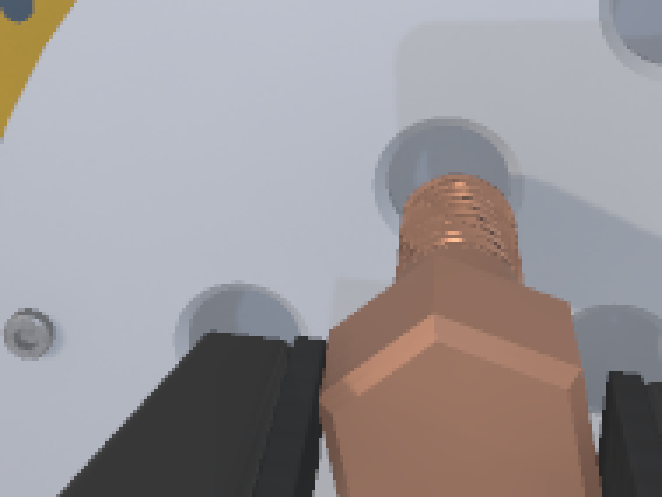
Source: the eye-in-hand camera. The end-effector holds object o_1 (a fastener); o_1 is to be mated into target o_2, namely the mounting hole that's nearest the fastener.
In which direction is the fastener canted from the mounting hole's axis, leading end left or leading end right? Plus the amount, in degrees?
0°
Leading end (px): [458, 224]
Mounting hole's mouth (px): [448, 187]
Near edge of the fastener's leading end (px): [458, 172]
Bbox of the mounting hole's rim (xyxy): [386, 129, 510, 244]
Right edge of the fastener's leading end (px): [515, 226]
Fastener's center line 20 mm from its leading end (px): [458, 329]
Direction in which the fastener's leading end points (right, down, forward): [0.11, -0.23, 0.97]
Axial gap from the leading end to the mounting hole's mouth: 6.7 mm
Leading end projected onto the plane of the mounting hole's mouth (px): [458, 197]
